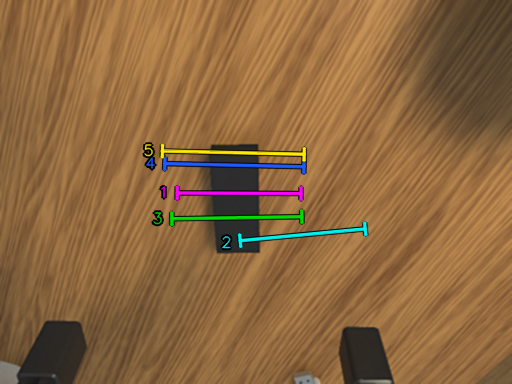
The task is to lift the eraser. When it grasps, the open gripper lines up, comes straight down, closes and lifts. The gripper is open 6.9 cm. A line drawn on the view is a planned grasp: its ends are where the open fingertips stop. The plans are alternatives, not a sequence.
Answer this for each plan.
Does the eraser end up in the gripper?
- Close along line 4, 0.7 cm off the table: Yes.
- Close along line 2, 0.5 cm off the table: No.
